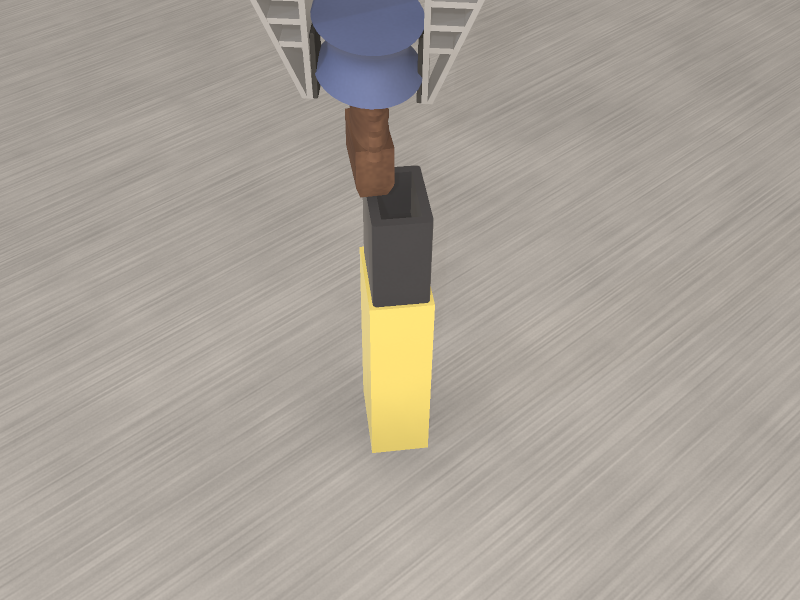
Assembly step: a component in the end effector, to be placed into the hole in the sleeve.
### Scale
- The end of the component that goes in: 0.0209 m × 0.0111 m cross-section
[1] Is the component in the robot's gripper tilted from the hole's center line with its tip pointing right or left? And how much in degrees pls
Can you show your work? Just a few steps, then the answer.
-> Tip at [369, 179]
50 mm back along its center line: [367, 31]
If it were straight, that would be at [367, 26]
The difference has a component of 0.5 px right
At about 3.81 px/mm, that's 0.5 / 3.81 = 0.1 mm
Its top leans asin(0.1 / 50) = 0° that way
Answer: 0°

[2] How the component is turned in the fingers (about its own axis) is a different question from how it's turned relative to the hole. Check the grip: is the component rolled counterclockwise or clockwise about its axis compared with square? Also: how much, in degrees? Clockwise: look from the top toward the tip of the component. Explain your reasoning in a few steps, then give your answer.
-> Across its tip, its midline runs from [356, 181] to [383, 178]
Square in the fingers, that would run from [356, 179] to [383, 180]
So it's rolled about 14° counterclockwise
Answer: Counterclockwise, 14°

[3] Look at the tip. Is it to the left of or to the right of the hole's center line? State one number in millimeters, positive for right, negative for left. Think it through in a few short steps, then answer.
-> Tip at [369, 179], hole at [396, 194]
Gap along the axis ≈ 0.5 mm
Pushed straight in, it lands at [369, 181]
Its miss has a component of 26.9 px left
Scale that way ≈ 3.35 px/mm
Offset = 26.9 / 3.35 = 8.0 mm
Answer: -8.0

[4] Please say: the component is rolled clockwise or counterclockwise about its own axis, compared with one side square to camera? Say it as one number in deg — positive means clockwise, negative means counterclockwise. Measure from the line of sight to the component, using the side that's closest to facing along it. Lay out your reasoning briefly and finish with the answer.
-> Across its tip, its midline runs from [356, 181] to [383, 178]
Square to the camera, that would run from [356, 179] to [383, 179]
So it's rolled about 9° counterclockwise
Answer: -9

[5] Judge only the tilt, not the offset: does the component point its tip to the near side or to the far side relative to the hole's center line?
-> Far side

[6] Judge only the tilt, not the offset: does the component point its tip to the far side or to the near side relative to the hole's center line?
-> Far side

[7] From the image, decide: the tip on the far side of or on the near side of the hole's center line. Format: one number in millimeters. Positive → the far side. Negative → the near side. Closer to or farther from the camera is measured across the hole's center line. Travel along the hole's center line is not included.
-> 6.7

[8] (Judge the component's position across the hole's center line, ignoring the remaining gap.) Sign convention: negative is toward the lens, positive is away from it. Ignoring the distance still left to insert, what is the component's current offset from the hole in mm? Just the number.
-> 6.7

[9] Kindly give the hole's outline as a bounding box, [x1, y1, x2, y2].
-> [372, 171, 422, 219]

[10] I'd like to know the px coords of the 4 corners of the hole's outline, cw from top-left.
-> [372, 174], [411, 171], [422, 216], [381, 219]

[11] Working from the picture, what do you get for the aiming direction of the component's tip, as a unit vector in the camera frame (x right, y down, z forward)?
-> [-0.01, 0.68, 0.73]

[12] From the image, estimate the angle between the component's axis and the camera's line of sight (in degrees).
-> 50°

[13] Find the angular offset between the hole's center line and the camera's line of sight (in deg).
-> 52°
